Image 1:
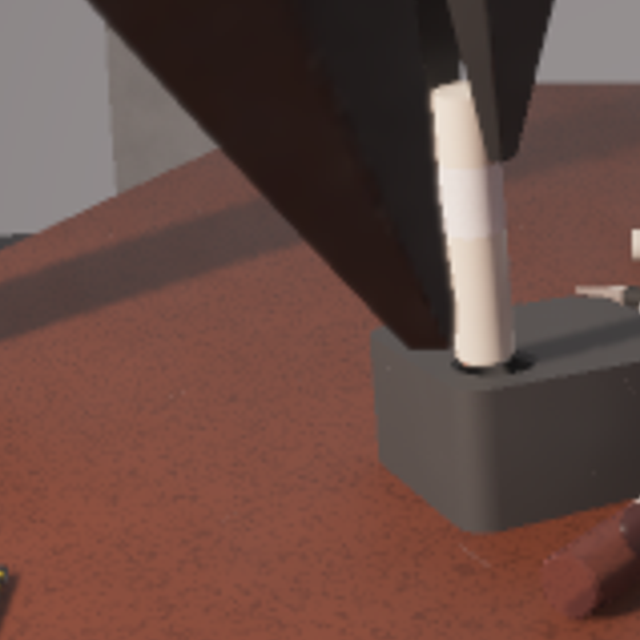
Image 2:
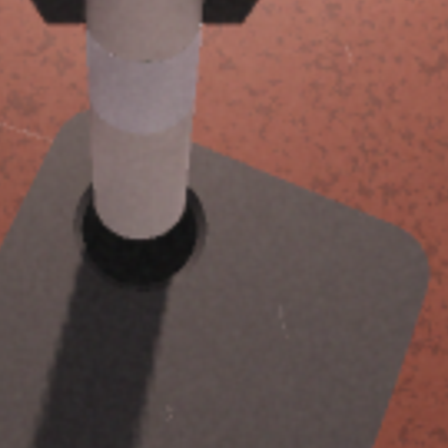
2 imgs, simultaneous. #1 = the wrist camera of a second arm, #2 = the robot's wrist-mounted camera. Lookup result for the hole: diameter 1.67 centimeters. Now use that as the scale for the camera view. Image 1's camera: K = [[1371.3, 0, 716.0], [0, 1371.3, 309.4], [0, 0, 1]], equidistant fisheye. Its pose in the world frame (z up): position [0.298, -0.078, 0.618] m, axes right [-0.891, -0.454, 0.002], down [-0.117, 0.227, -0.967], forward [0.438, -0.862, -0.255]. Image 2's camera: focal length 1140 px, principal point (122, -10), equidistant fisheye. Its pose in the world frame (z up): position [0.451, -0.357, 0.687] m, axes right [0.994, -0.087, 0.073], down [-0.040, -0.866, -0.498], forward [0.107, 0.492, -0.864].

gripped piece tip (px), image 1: (486, 355)
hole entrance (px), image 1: (494, 362)
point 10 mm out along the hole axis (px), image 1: (492, 318)
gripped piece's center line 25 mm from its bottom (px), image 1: (476, 247)
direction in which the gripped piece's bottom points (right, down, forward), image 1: [0.01, 0.91, 0.41]
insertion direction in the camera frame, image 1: [0.00, 0.97, 0.26]
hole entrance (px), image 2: (140, 226)
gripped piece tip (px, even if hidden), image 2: (139, 201)
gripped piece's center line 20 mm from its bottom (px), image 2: (141, 128)
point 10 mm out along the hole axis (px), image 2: (146, 204)
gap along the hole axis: 0.0025 m
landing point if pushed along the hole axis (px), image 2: (138, 207)
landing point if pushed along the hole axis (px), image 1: (486, 366)

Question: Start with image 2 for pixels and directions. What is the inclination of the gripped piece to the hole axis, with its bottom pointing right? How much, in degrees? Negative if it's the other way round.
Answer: 6

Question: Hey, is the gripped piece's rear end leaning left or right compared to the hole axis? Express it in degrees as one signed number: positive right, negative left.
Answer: -6

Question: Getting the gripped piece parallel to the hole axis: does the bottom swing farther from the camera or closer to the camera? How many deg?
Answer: 7° farther

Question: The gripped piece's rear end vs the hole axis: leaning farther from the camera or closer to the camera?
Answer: farther

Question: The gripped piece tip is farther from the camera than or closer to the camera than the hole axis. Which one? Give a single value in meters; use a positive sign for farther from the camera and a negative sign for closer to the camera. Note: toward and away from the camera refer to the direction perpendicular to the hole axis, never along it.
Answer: 0.0028

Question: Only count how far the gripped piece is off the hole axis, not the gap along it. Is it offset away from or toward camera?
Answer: Away

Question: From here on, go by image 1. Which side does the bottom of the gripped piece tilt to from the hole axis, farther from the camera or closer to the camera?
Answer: farther

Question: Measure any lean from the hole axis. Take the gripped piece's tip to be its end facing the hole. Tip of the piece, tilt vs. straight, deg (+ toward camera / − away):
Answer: -9°
